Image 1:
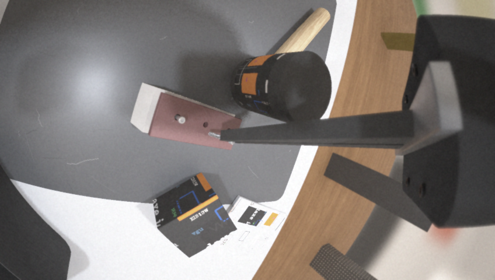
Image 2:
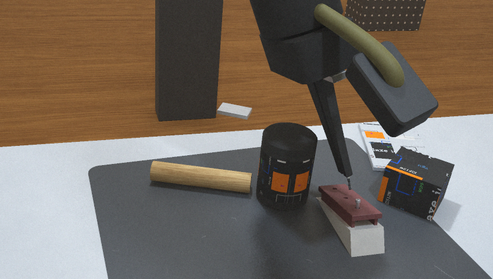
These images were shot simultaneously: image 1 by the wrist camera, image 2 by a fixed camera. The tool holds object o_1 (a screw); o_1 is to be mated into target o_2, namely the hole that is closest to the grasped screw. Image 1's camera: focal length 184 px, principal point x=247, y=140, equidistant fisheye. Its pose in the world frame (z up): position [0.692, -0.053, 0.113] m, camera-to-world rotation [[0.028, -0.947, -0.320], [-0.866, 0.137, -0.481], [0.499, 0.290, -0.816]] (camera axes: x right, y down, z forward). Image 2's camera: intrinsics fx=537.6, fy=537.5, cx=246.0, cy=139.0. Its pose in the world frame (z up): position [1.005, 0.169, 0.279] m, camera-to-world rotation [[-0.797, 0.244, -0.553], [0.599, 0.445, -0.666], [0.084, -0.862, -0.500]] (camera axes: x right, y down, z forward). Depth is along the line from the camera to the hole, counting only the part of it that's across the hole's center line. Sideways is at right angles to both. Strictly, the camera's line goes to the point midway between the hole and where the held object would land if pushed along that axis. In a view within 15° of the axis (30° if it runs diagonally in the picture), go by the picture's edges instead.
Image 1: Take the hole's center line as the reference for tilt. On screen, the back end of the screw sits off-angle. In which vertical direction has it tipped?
Up

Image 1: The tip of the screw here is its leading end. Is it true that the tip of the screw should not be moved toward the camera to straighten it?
Yes

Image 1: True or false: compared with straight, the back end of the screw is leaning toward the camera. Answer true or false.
false
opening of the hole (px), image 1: x=205, y=124
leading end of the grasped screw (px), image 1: x=209, y=133
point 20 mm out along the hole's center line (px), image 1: x=220, y=132
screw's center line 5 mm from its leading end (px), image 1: x=215, y=135
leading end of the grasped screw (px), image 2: x=350, y=189
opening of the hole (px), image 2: x=345, y=197
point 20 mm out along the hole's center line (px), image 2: x=346, y=178
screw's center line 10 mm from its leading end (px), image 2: x=348, y=179
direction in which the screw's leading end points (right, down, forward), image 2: [0.16, 0.99, 0.04]
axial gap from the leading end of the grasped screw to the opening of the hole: 7.8 mm
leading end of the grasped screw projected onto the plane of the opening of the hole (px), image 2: x=349, y=197
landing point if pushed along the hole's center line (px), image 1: x=204, y=130
